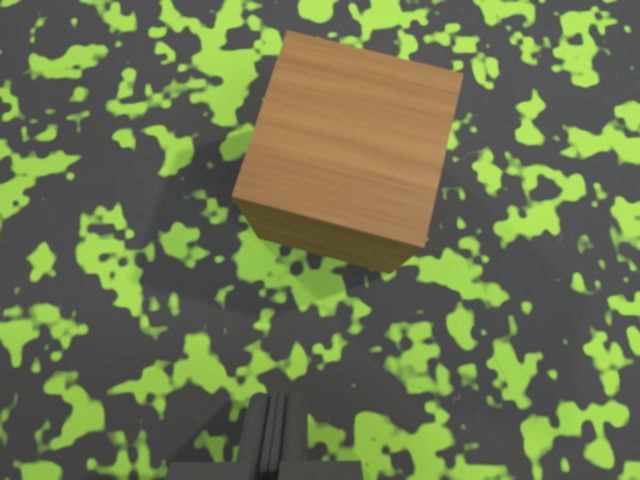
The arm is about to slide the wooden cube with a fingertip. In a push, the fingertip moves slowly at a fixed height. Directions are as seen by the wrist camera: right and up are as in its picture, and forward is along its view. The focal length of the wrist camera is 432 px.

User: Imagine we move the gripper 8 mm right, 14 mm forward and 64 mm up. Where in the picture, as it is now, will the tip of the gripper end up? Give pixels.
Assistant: (310, 182)

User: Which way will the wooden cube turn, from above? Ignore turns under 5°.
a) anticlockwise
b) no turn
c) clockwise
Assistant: c

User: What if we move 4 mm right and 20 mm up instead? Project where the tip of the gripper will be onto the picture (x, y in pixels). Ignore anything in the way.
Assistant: (293, 336)

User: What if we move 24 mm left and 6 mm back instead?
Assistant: (182, 421)

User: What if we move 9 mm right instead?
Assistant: (312, 412)
